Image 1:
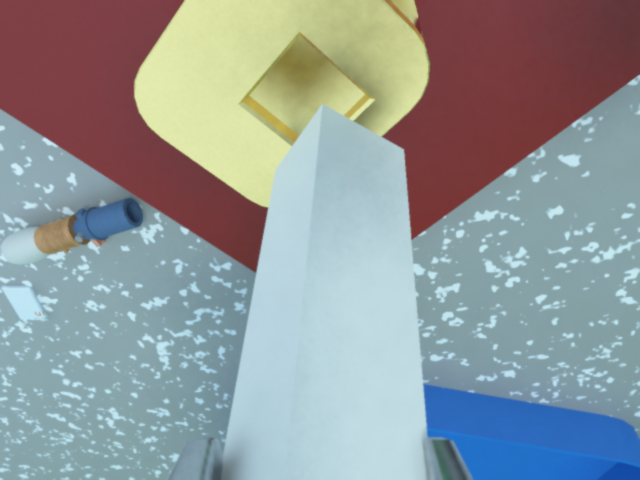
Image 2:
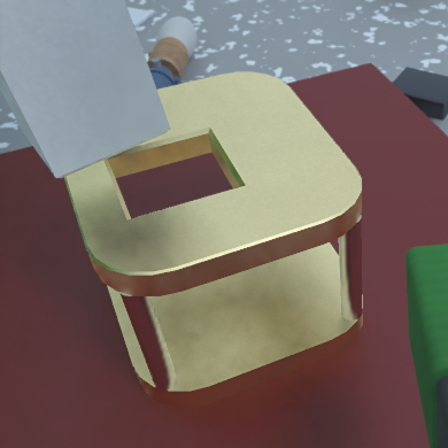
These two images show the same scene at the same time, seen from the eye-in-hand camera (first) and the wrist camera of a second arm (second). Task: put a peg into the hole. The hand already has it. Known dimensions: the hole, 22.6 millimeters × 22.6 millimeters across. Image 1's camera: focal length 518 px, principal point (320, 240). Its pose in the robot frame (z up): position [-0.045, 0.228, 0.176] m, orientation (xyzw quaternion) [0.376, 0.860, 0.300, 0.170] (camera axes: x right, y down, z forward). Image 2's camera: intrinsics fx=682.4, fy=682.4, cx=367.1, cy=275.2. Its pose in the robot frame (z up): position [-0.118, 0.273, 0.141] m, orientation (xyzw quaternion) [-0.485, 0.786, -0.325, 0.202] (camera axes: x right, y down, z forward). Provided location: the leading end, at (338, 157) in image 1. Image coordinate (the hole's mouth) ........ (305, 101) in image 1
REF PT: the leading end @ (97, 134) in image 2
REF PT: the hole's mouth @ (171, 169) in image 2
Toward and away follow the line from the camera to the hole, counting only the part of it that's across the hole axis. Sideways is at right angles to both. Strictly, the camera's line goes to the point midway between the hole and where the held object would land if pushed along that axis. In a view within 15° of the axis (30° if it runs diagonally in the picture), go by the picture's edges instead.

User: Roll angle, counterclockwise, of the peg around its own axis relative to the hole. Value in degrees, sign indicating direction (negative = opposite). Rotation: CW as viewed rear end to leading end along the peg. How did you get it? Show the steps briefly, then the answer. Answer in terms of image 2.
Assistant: Across its leading end, its midline runs from (45, 156) to (145, 114)
Matched to the hole, that would run from (44, 152) to (148, 117)
So it's rolled about 10° counterclockwise
Answer: 10
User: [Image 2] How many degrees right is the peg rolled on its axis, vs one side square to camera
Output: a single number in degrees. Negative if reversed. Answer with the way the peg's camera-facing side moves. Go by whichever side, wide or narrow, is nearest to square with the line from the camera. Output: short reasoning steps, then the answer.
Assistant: Across its leading end, its midline runs from (45, 156) to (145, 114)
Square to the camera, that would run from (44, 152) to (147, 117)
So it's rolled about 9° right
Answer: 9
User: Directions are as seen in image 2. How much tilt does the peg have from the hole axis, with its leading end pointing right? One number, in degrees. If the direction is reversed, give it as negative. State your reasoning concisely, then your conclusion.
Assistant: Leading end at (97, 134)
20 mm back along its center line: (52, 35)
If it were straight, that would be at (64, 36)
The difference has a component of 11.4 px left
At about 6.11 px/mm, that's 11.4 / 6.11 = 1.9 mm
Its rear end leans asin(1.9 / 20) = 5° that way, so its leading end points right
Answer: 5
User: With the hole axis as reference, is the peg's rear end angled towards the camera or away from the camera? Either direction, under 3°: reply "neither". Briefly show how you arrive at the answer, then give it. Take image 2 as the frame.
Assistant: If it were straight, the peg would be seen about 59° from end-on
It's seen about 64° from end-on
Its rear end leans 64 - 59 = 5° away from the camera, so its leading end points towards the camera
Answer: away
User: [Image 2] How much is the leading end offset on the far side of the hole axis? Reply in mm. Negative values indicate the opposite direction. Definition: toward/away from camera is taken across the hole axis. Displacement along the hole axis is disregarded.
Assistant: -0.5
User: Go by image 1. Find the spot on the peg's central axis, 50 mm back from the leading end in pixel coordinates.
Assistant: (327, 335)
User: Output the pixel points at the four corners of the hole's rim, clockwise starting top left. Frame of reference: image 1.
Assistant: (299, 36), (369, 99), (310, 157), (242, 103)
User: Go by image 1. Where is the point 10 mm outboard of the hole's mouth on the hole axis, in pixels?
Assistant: (301, 120)
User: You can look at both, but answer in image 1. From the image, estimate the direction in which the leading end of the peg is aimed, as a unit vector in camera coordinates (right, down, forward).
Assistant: [0.06, -0.73, 0.68]
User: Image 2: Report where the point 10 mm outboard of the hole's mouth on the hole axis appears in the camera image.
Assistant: (161, 129)
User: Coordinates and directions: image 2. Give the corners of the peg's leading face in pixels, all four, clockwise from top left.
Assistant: (31, 136), (127, 97), (165, 133), (62, 178)
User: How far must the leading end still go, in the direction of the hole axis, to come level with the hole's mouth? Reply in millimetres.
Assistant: 12.0 mm
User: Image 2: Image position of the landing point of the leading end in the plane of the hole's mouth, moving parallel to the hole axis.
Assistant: (113, 184)
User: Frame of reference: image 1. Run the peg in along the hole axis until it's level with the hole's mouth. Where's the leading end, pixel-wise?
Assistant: (339, 133)
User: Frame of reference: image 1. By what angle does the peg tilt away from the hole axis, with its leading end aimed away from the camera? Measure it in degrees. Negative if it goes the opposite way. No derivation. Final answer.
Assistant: -7
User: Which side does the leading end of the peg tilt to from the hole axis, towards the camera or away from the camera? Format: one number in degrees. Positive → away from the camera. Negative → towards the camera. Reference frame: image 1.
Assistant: -7
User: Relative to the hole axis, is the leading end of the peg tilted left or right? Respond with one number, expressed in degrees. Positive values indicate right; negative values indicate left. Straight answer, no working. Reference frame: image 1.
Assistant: -1
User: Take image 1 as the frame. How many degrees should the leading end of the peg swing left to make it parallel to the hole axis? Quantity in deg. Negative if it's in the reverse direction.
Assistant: -1
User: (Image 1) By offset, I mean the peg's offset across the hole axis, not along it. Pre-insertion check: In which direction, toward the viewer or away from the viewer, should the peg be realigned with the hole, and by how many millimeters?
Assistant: Toward the viewer, 7.2 mm
